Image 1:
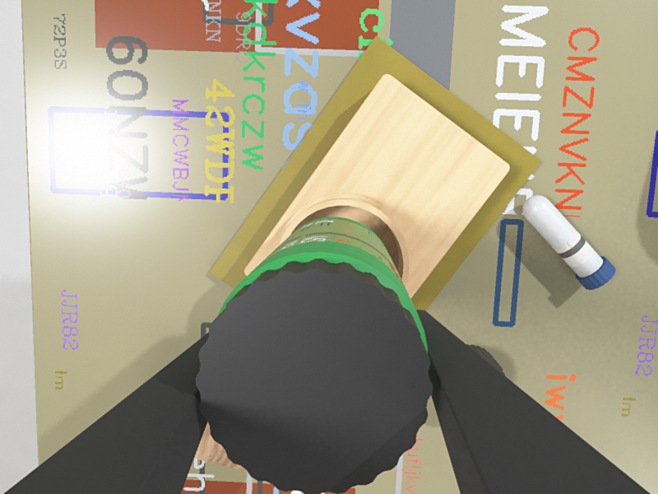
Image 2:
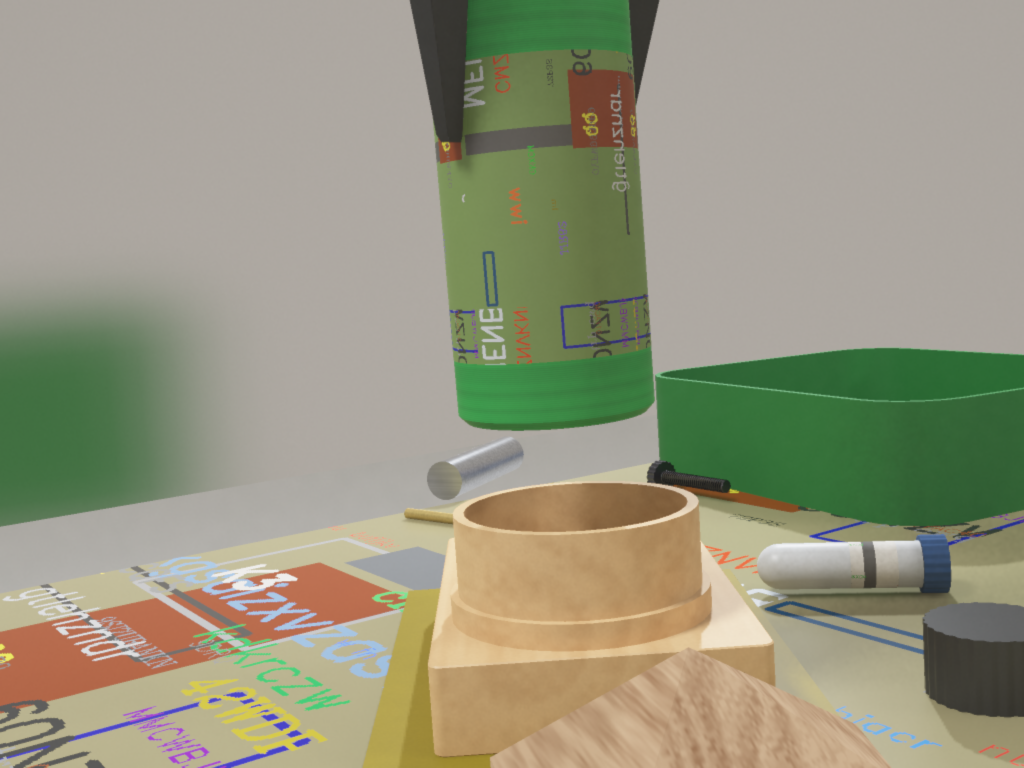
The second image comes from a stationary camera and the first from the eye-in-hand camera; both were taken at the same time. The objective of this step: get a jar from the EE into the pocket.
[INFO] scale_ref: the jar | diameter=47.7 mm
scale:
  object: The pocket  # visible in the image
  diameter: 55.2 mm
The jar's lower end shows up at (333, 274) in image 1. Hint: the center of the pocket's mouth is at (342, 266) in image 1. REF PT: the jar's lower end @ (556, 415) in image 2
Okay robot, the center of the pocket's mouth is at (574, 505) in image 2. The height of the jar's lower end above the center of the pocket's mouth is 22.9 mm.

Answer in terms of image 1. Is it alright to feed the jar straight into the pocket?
No. Move the jar 3.5 mm to the right. Then slide it straight in.

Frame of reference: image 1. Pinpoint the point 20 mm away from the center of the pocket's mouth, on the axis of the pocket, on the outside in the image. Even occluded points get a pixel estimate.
(342, 274)

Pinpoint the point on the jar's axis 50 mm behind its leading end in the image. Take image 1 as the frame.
(328, 303)

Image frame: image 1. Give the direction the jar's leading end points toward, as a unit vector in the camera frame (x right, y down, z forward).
[0.04, -0.13, 0.99]

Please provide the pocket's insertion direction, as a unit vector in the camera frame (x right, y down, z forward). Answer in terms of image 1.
[0.02, -0.13, 0.99]

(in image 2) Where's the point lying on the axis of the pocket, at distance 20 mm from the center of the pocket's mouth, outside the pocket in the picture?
(570, 425)

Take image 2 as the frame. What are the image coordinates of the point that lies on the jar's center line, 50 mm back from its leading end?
(541, 207)

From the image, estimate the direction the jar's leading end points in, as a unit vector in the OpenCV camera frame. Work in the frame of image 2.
[0.08, 0.99, 0.12]

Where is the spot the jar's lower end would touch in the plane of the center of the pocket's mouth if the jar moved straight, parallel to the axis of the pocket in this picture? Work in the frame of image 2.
(562, 507)

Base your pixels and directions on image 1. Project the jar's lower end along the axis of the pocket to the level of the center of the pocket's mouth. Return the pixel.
(334, 265)
